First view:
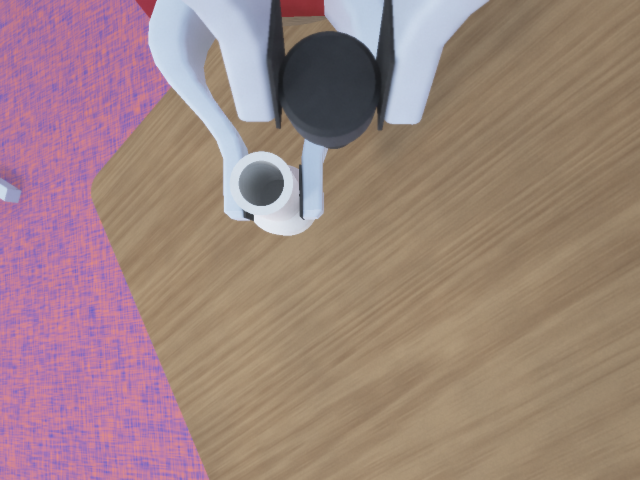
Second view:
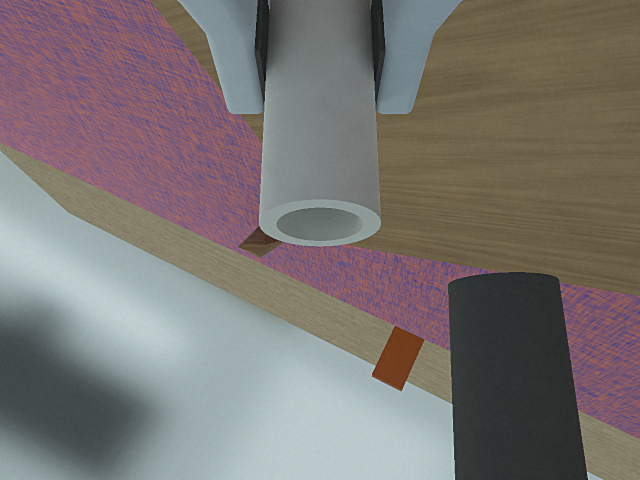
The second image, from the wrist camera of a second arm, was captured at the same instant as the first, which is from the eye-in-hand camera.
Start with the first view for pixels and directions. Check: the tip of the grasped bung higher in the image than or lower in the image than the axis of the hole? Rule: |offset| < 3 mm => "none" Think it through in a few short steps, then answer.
Tip at [334, 125], hole at [261, 183]
Gap along the axis ≈ 11.2 mm
Pushed straight in, it lands at [334, 136]
Its miss has a component of 46.6 px toward the top of the picture
Scale that way ≈ 3.94 px/mm
Offset = 46.6 / 3.94 = 11.8 mm
Final answer: higher
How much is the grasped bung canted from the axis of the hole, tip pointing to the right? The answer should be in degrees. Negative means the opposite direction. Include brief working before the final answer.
Tip at [334, 125]
30 mm back along its center line: [330, 95]
If it were straight, that would be at [333, 82]
The difference has a component of 3.4 px to the left
At about 5.96 px/mm, that's 3.4 / 5.96 = 0.6 mm
Its tail end leans asin(0.6 / 30) = 1° that way, so its tip points to the right
Final answer: 1
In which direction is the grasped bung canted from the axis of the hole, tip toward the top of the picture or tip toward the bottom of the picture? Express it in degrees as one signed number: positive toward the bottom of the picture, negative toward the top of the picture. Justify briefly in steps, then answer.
Tip at [334, 125]
30 mm back along its center line: [330, 95]
If it were straight, that would be at [333, 82]
The difference has a component of 13.1 px toward the bottom of the picture
At about 5.95 px/mm, that's 13.1 / 5.95 = 2.2 mm
Its tail end leans asin(2.2 / 30) = 4° that way, so its tip points toward the top of the picture
Final answer: -4
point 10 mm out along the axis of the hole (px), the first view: [254, 178]
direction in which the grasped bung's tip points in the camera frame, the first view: [0.05, -0.07, 1.00]
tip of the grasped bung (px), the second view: [501, 283]
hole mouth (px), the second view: [320, 225]
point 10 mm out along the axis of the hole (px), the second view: [320, 298]
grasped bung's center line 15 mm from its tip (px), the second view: [515, 440]
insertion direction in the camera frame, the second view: [0.00, -0.94, 0.35]
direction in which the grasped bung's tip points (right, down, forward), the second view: [0.02, -0.96, 0.28]
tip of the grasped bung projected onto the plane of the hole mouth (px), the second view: [488, 185]
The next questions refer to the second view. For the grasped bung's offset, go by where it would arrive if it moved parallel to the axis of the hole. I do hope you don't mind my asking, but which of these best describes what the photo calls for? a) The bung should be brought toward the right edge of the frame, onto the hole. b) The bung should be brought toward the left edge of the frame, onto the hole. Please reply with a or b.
b
